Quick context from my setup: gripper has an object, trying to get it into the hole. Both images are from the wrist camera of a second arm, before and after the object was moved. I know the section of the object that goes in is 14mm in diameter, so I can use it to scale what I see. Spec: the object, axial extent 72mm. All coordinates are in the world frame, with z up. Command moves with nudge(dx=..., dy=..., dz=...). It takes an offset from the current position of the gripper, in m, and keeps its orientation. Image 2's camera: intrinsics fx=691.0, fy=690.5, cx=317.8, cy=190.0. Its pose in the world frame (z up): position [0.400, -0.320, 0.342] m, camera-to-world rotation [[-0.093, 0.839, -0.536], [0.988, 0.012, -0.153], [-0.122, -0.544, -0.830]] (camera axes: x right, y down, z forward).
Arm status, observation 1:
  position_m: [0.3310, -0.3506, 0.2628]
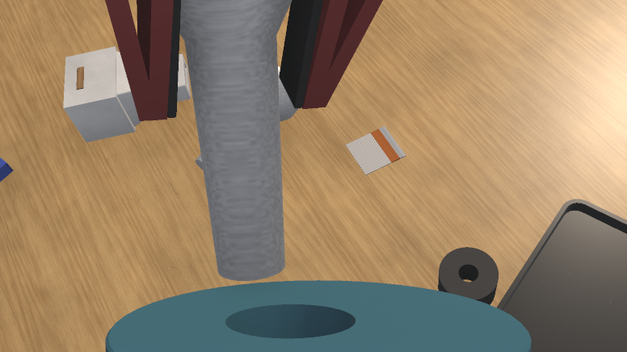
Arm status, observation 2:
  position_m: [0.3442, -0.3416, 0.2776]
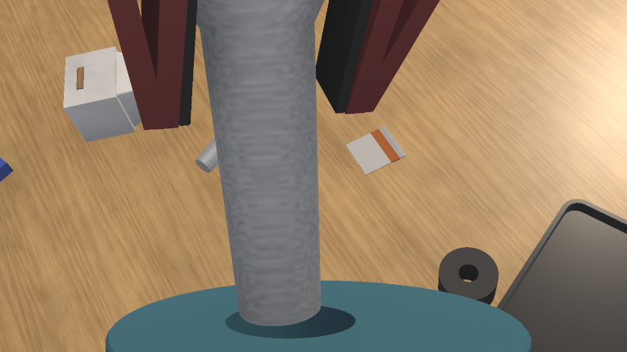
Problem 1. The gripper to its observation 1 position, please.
nudge(dx=-0.0132, dy=-0.0090, dz=-0.0148)
